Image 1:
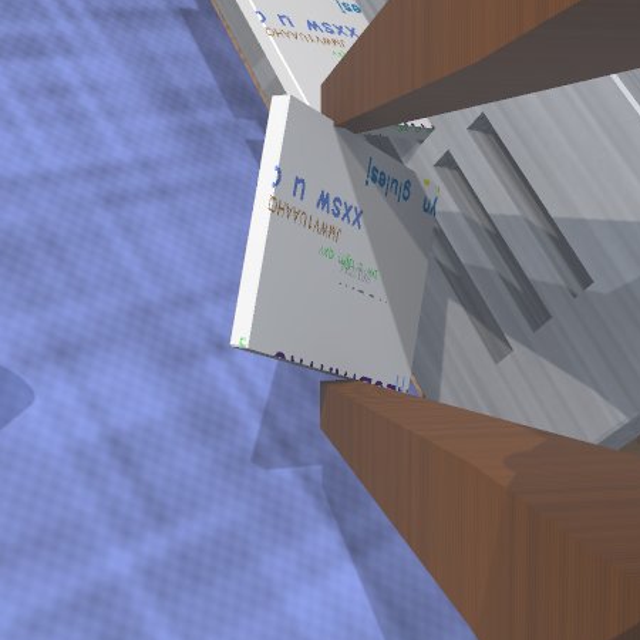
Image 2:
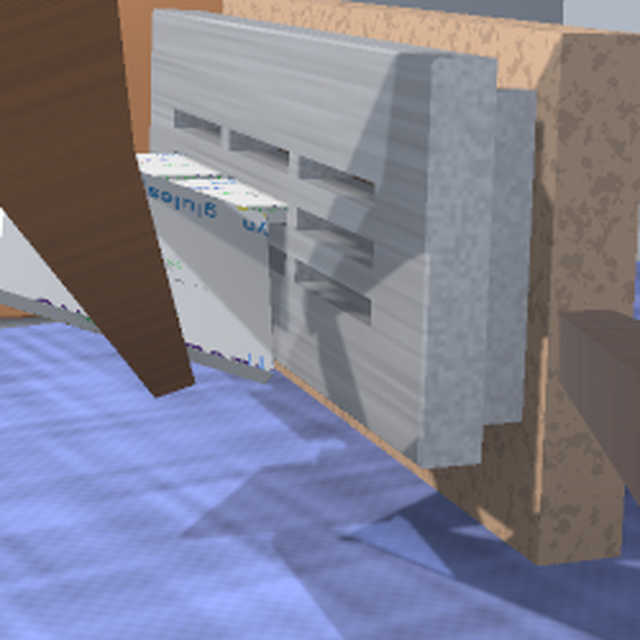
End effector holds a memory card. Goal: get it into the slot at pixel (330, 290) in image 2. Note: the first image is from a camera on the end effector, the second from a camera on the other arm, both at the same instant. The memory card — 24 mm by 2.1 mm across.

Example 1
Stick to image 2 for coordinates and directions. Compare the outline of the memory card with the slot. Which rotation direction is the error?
Clockwise
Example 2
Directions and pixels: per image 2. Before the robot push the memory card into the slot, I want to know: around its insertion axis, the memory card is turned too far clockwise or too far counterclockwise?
Too far clockwise
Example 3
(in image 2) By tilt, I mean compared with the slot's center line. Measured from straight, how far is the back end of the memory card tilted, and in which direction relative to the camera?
4.0°, toward the camera
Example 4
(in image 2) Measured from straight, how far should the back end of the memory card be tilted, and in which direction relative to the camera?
4.0°, away from the camera
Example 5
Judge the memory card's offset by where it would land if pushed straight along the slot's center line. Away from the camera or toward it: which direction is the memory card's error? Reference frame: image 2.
Toward the camera.
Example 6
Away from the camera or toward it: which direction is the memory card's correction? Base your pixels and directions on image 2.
Away from the camera.
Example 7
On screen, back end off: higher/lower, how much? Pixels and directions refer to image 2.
Higher, 19.3°
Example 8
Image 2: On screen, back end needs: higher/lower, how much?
Lower, 19.3°
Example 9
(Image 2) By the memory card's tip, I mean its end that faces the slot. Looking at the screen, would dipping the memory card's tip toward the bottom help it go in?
No
